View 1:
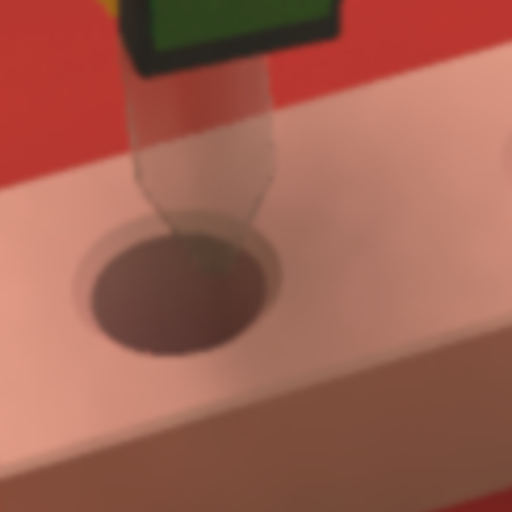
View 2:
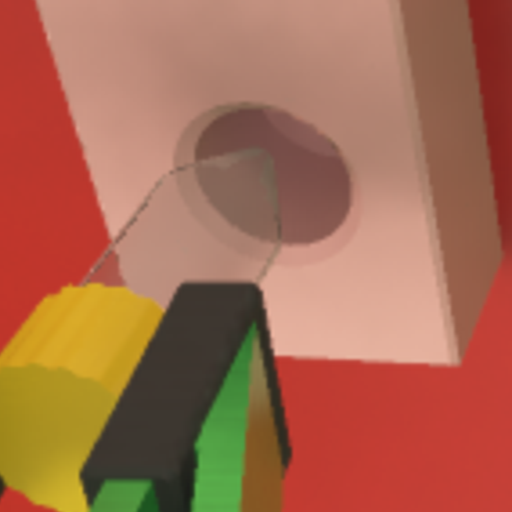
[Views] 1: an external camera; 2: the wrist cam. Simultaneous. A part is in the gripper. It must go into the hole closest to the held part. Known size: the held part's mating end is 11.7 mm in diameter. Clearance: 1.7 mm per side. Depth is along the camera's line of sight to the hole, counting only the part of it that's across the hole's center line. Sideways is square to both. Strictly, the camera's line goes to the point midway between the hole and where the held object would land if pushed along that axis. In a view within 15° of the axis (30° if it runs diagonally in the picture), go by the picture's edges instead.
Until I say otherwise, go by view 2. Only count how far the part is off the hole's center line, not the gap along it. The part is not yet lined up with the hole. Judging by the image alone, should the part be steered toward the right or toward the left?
Toward the right

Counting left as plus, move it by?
-1.9 mm

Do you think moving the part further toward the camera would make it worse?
Yes

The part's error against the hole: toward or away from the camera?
Toward

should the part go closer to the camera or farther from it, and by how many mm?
farther from the camera, 2.9 mm
